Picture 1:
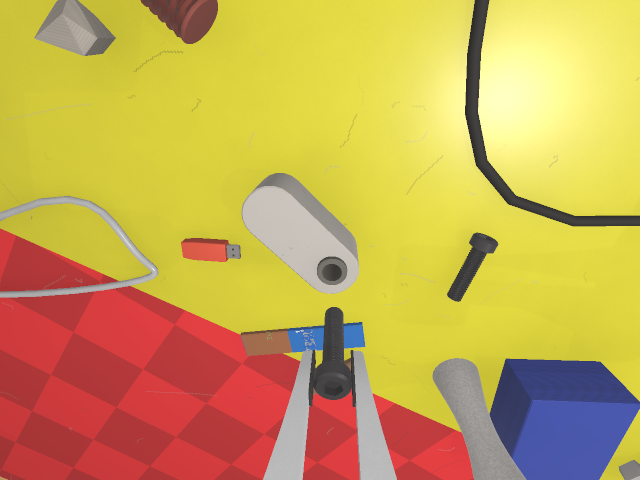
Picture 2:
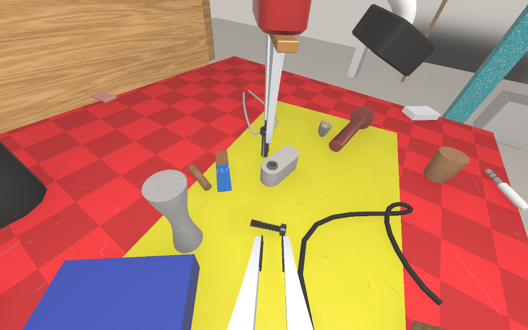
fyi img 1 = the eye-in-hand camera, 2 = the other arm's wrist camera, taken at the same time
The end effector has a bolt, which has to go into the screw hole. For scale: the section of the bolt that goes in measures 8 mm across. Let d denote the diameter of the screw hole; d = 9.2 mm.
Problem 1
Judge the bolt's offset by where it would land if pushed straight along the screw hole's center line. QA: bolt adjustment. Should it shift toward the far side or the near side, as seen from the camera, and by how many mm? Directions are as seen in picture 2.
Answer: Far side, 3.1 mm
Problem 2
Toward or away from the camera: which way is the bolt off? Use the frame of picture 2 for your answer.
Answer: Toward the camera
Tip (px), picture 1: [334, 313]
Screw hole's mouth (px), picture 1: [331, 272]
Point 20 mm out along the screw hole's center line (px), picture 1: [330, 297]
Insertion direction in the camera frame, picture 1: [0.06, -0.41, 0.91]
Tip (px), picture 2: [264, 155]
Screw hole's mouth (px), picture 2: [272, 164]
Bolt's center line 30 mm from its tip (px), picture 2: [265, 134]
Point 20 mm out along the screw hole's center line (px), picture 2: [273, 152]
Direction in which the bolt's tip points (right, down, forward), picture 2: [-0.05, 0.71, 0.70]
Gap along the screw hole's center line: 15.9 mm
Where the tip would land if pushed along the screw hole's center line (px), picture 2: [263, 165]
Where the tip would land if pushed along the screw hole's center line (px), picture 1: [334, 292]
